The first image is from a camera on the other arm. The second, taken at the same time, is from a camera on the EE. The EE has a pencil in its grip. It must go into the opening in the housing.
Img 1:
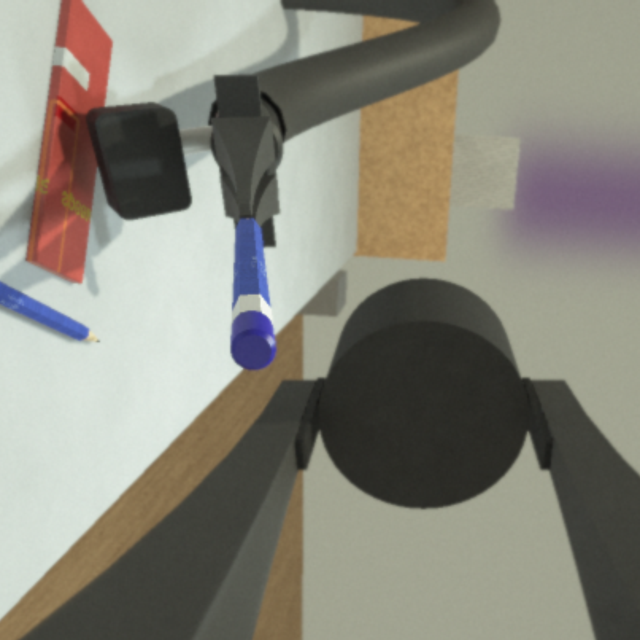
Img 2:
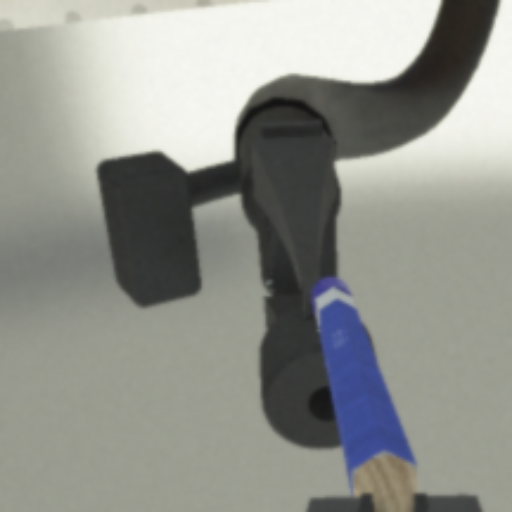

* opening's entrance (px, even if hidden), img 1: x=427, y=365
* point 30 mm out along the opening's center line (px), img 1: x=426, y=316
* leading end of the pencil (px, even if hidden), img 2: x=330, y=295
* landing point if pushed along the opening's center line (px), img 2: x=327, y=277
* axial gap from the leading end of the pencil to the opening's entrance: 10 mm
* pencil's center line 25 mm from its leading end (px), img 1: x=251, y=313
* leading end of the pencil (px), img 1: x=253, y=351

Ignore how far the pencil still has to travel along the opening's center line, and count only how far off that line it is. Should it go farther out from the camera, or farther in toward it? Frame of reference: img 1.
Farther in toward the camera, 13 mm.

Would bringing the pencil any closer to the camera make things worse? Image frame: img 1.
No
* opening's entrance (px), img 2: x=328, y=403
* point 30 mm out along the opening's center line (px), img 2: x=338, y=467
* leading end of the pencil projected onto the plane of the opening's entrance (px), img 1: x=240, y=371
